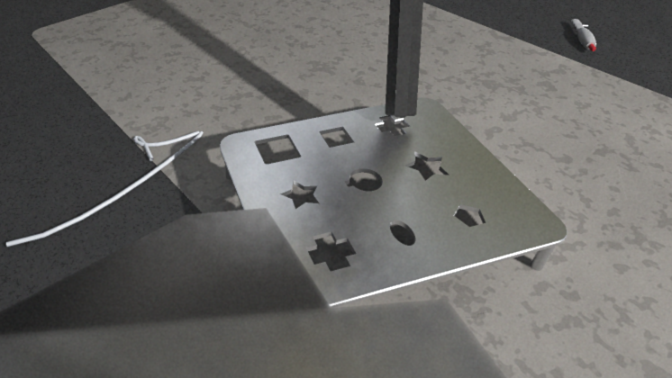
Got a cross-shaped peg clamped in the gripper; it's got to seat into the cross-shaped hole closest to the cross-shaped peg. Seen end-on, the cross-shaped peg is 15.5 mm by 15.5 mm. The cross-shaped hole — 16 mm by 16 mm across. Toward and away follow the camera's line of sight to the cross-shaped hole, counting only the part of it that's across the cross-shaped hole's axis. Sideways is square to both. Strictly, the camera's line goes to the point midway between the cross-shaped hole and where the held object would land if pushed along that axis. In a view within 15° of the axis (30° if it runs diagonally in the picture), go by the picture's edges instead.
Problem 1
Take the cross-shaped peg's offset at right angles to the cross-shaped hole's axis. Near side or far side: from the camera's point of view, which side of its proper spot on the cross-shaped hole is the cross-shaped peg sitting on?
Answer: Far side

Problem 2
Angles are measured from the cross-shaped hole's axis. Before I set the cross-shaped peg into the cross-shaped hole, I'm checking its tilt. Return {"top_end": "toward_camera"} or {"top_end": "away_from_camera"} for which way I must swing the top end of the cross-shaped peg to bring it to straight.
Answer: {"top_end": "toward_camera"}

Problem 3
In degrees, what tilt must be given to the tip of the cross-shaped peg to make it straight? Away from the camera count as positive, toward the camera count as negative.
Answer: +23°

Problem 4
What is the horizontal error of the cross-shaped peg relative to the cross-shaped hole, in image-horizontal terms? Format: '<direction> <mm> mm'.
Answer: right 2.7 mm

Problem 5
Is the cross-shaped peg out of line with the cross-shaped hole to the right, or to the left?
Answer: right

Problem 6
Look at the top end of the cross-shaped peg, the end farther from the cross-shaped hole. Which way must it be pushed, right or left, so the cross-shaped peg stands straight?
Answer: Right
